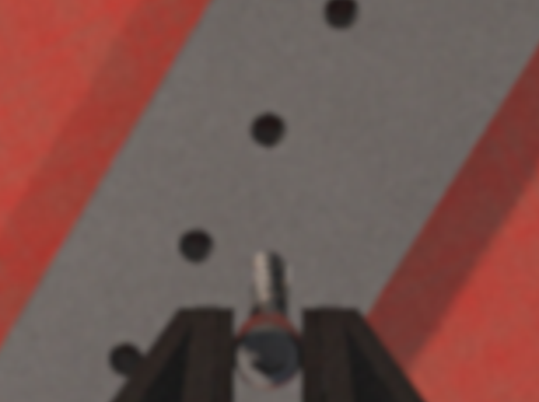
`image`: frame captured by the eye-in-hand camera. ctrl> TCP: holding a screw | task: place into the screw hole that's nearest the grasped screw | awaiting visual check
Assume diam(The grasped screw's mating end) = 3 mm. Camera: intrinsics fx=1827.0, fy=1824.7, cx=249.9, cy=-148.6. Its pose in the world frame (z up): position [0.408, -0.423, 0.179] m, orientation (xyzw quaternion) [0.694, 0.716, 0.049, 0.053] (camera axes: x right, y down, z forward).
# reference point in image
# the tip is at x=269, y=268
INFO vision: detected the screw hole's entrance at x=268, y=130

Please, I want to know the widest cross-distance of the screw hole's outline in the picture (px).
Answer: 37 px
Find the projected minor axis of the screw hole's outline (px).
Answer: 35 px
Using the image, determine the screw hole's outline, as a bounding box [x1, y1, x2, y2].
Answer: [250, 112, 286, 147]
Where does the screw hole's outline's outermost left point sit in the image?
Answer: x=250, y=130
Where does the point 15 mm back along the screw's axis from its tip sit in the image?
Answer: x=267, y=350
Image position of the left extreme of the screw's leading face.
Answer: x=249, y=268
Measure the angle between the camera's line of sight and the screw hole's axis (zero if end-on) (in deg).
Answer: 16.9 deg
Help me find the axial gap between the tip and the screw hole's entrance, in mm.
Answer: 35.6 mm
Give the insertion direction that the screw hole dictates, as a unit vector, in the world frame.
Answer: [0.00, 0.00, -1.00]
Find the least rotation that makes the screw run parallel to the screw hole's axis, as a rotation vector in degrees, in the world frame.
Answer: [0, 0, 0]
